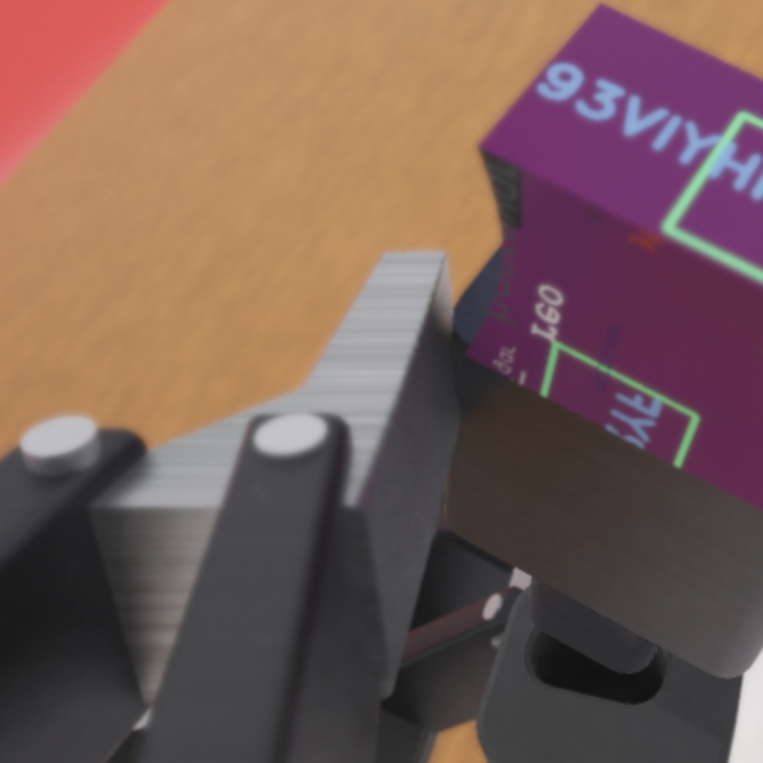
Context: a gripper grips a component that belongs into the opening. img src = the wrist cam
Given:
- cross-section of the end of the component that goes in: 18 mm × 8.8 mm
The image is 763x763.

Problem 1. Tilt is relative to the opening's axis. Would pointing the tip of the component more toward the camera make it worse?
No
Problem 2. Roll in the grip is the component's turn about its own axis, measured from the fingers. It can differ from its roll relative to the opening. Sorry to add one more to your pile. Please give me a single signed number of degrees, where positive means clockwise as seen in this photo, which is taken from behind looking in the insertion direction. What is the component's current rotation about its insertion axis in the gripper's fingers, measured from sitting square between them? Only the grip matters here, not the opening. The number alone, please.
27.0
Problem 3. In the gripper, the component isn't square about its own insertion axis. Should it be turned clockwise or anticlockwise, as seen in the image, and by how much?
anticlockwise, 27.0°
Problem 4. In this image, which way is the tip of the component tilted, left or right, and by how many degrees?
Left, 9.2 degrees
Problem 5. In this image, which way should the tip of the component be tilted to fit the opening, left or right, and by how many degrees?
Right, 9.2 degrees
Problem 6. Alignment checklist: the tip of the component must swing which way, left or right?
right
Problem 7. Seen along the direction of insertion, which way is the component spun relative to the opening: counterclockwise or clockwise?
It's spun clockwise.
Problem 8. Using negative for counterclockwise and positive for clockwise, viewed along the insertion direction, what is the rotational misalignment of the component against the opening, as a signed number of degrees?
+13.0°
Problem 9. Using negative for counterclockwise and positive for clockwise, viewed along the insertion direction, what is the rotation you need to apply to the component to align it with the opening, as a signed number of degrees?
-13.0°
